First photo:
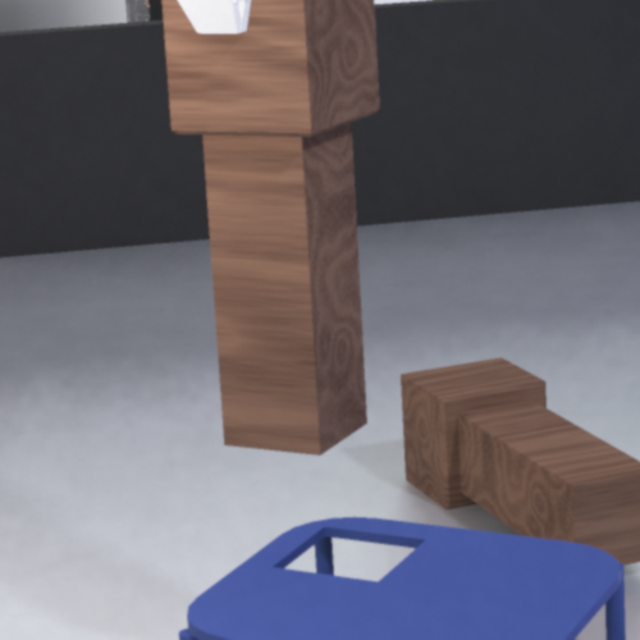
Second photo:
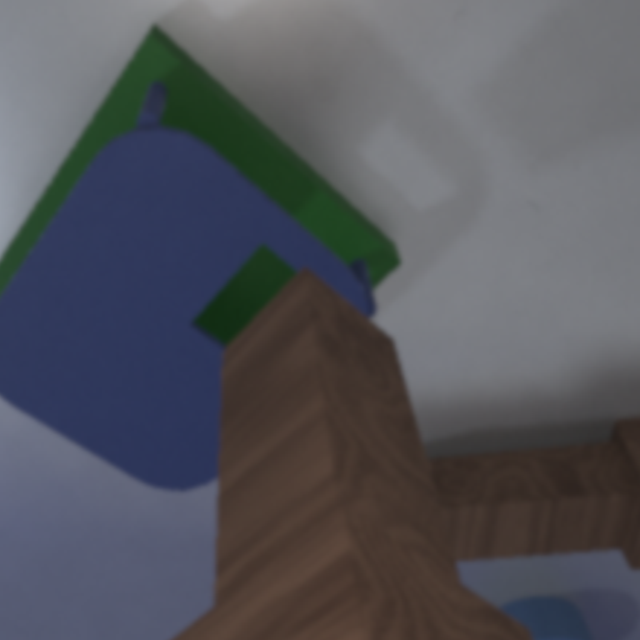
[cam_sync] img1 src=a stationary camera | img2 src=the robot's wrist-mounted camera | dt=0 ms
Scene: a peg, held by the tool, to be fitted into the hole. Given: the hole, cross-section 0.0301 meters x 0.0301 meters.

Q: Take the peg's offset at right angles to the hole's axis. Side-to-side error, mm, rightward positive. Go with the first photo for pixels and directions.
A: -12.1 mm

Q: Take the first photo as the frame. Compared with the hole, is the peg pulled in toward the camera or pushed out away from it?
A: Pushed out
